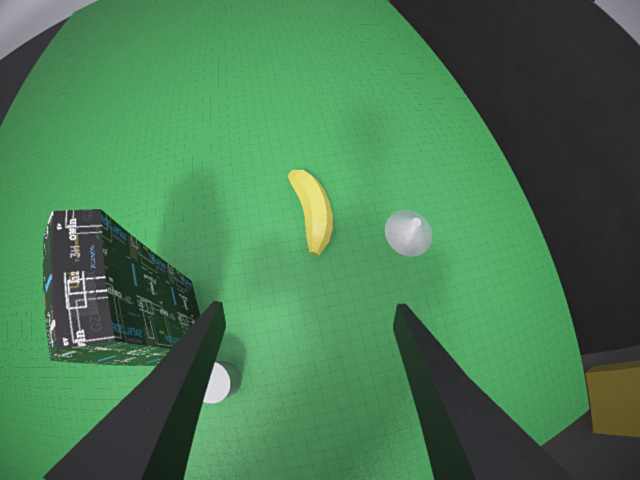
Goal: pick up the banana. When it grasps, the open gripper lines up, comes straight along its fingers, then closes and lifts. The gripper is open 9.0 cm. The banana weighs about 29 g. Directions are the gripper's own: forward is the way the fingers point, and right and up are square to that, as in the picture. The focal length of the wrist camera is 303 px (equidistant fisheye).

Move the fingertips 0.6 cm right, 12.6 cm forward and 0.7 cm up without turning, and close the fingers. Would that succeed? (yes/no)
no

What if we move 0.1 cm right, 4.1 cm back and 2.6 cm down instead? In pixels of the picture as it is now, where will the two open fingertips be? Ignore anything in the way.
[216, 405] and [404, 406]

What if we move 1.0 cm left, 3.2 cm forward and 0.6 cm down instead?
[223, 289] and [366, 292]
